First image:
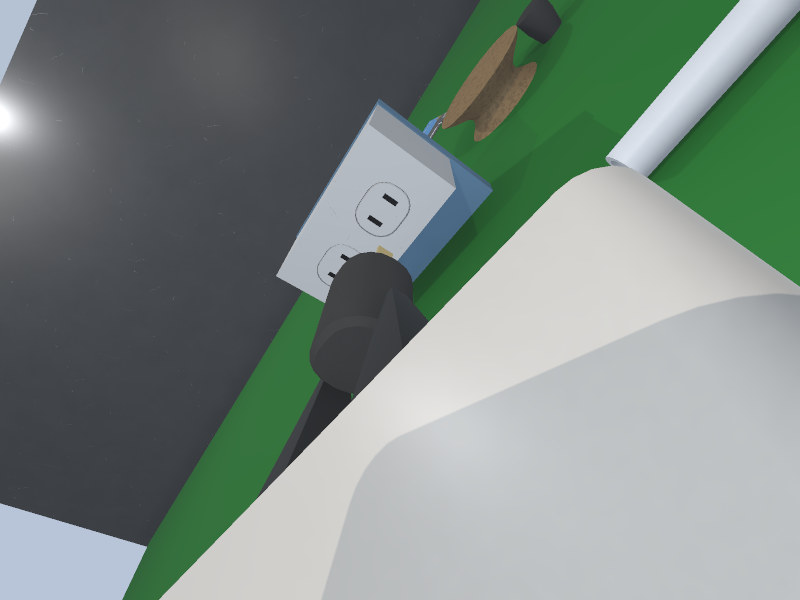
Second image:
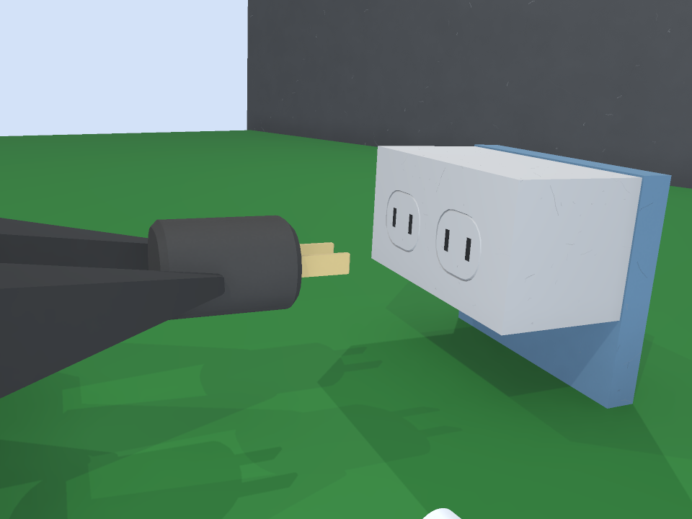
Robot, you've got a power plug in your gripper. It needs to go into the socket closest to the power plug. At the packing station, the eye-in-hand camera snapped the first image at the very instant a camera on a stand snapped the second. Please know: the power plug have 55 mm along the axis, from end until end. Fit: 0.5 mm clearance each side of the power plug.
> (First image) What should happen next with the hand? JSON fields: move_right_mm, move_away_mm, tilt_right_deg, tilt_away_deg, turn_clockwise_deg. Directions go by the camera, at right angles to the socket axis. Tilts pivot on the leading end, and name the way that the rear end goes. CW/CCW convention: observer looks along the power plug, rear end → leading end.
{"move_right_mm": -1.0, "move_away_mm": -4.9, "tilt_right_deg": 0, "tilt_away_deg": 0, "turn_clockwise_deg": 0}
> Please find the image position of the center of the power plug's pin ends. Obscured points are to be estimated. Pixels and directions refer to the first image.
(375, 262)
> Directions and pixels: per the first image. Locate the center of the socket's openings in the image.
(382, 210)
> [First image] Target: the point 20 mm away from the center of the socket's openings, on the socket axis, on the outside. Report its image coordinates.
(379, 229)
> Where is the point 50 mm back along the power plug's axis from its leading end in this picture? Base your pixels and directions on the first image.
(361, 349)
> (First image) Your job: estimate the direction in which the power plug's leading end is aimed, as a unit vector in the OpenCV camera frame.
[0.04, -0.58, 0.81]
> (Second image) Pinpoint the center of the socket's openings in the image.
(457, 244)
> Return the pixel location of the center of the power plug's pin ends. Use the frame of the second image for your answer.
(341, 257)
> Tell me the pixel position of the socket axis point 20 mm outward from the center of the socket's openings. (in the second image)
(401, 248)
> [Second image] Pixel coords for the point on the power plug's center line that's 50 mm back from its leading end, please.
(174, 268)
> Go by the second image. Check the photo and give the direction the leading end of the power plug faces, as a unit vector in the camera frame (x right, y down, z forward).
[0.92, -0.06, 0.39]
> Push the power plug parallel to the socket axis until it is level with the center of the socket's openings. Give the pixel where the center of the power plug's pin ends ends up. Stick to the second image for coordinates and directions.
(449, 250)
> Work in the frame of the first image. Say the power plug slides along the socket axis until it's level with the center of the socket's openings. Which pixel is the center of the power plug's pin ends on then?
(382, 220)
